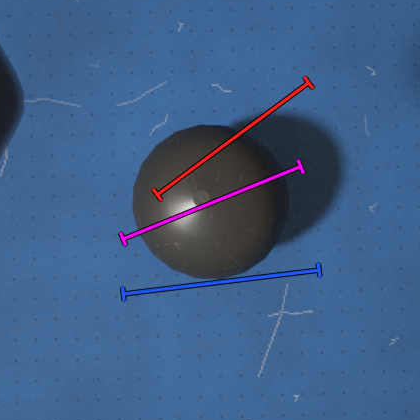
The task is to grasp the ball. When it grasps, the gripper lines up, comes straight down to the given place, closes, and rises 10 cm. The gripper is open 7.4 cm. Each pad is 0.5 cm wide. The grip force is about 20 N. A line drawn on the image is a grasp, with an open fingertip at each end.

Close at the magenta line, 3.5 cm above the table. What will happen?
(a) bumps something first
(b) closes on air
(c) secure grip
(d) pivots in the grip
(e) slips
c
